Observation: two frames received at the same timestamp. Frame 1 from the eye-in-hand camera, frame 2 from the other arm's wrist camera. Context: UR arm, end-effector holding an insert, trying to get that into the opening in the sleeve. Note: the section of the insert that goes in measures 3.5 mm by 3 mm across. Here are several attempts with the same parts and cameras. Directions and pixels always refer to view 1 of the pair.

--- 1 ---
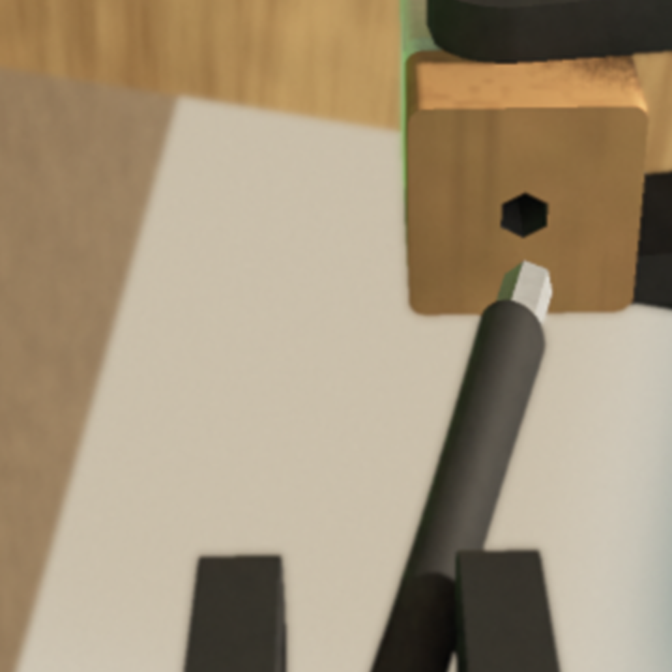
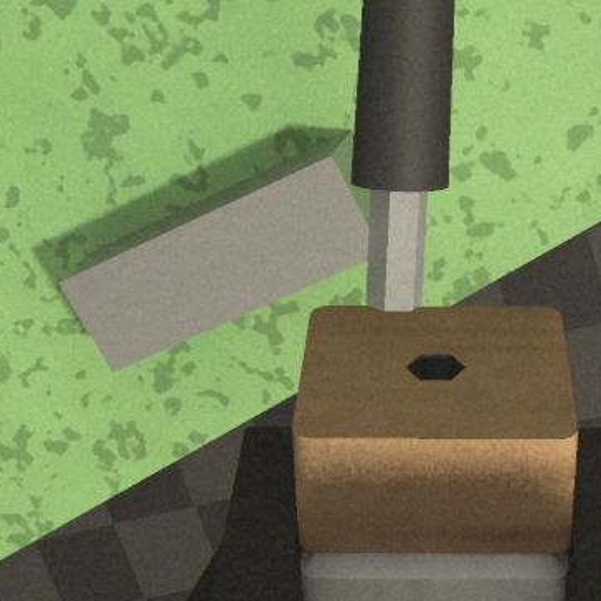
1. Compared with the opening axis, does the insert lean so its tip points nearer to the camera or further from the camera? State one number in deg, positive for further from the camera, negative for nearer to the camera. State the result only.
5

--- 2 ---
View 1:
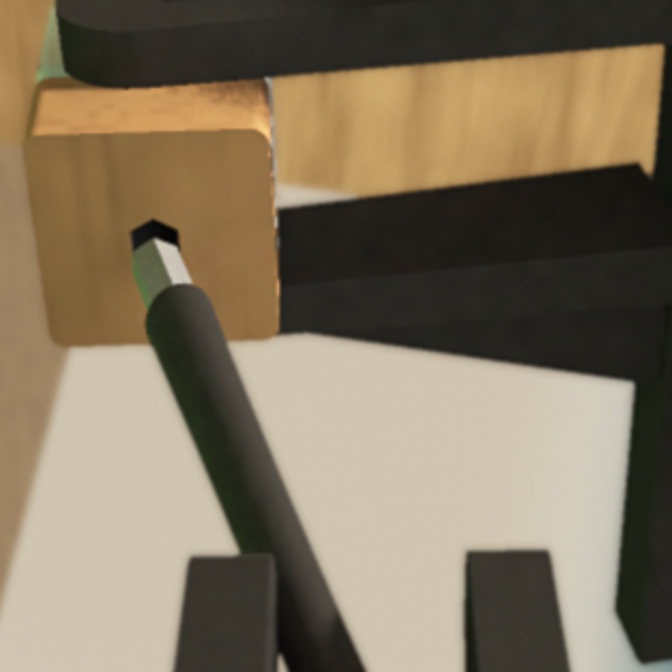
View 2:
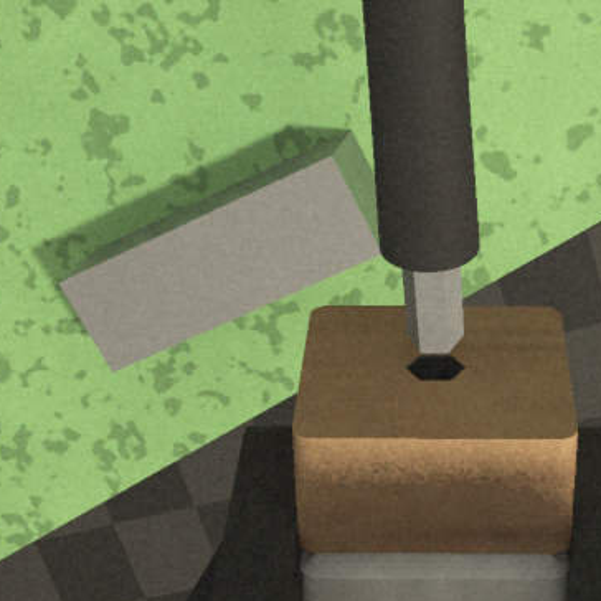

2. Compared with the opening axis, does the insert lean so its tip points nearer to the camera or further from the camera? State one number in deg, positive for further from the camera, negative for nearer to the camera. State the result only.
-1

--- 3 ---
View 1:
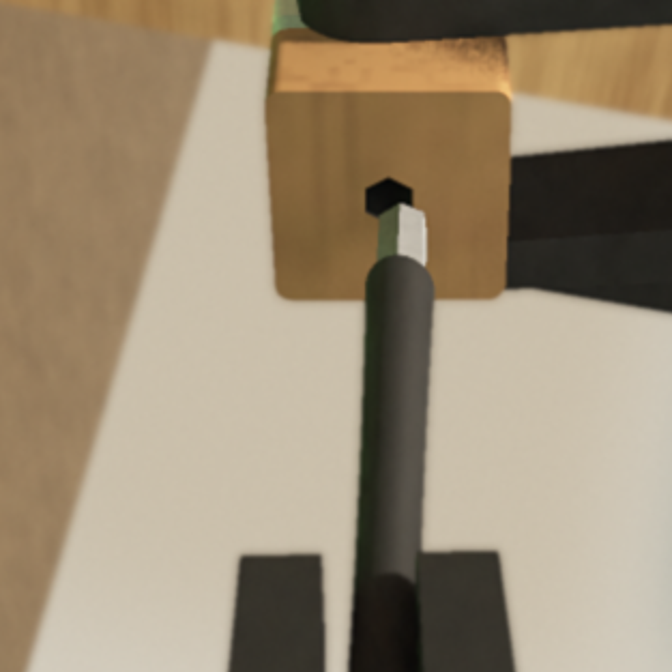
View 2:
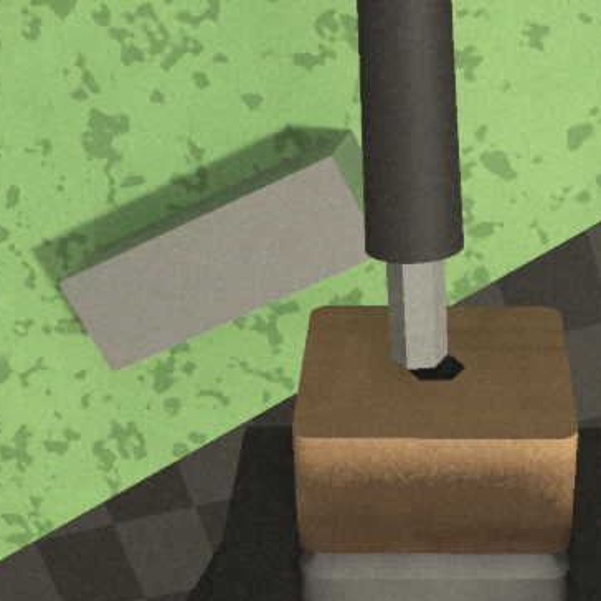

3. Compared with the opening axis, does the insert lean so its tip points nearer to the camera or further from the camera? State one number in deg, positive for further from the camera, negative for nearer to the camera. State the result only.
-2

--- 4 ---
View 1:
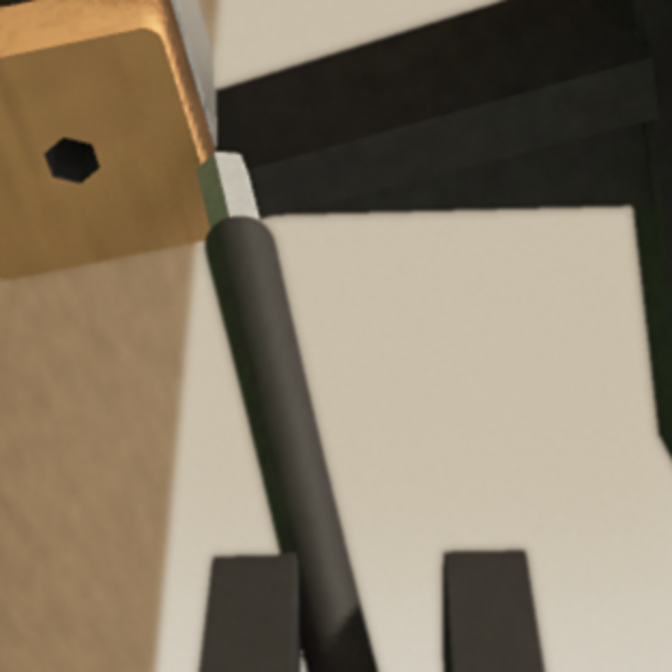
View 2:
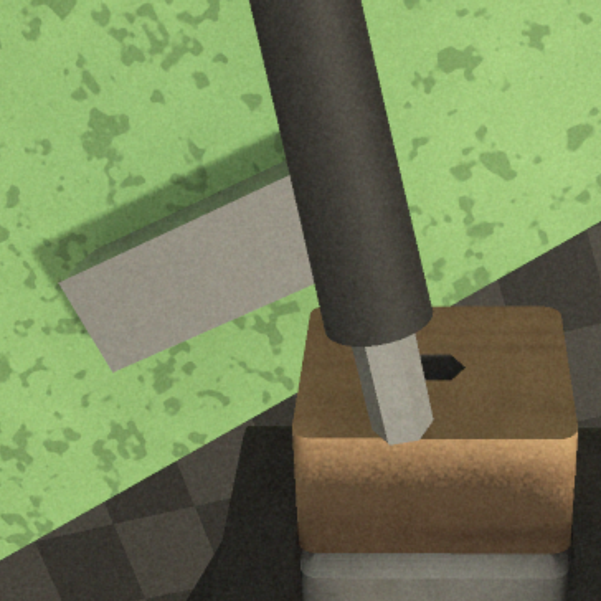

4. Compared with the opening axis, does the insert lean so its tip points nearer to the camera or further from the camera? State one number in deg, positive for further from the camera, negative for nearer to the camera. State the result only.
-8

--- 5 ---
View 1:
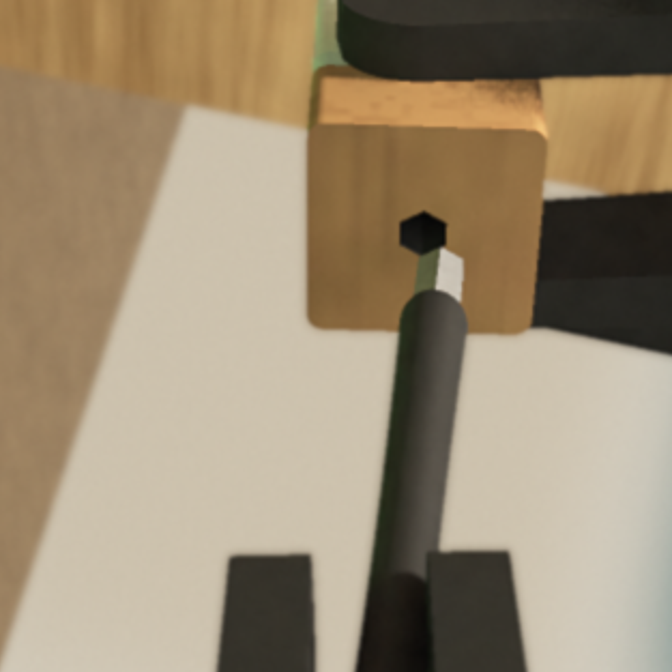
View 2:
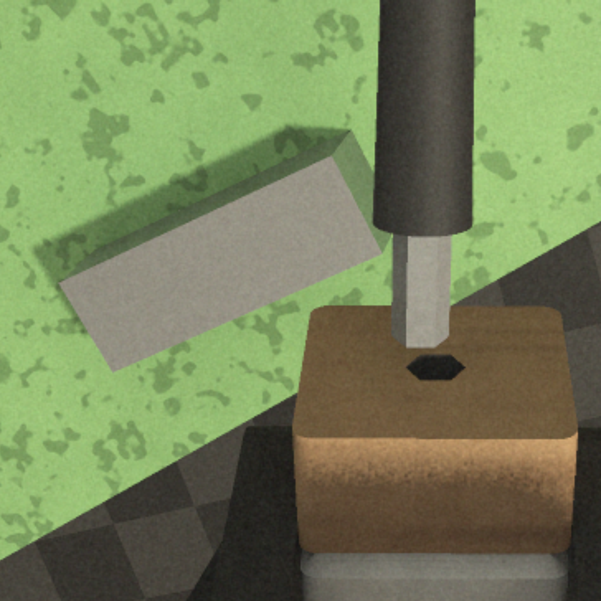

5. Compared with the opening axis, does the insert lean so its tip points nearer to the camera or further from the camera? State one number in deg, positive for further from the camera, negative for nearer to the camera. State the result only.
2
